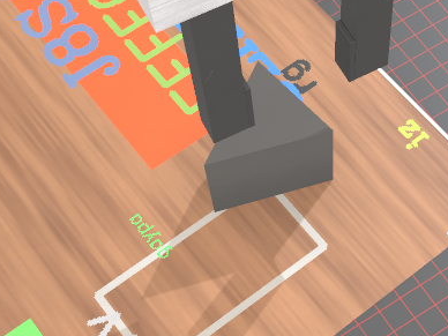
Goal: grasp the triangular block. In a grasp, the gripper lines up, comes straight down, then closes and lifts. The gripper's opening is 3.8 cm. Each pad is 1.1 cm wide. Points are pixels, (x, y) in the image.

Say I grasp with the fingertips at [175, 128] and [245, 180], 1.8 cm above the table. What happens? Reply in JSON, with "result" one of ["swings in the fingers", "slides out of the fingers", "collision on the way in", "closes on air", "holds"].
{"result": "collision on the way in"}
